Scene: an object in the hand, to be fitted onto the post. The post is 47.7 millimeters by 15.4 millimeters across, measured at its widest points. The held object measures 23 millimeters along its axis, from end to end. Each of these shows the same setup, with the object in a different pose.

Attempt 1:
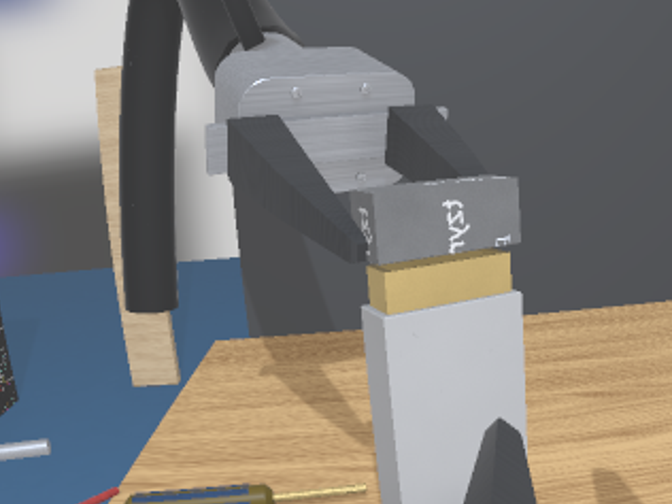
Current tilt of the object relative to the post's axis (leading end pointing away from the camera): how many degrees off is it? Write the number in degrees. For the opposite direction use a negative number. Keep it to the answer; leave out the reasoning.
0

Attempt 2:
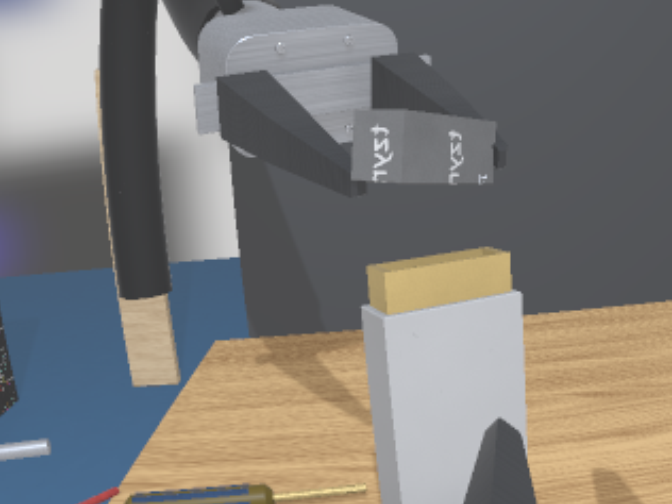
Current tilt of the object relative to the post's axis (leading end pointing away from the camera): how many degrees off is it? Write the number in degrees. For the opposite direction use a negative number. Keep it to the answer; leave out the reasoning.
-3
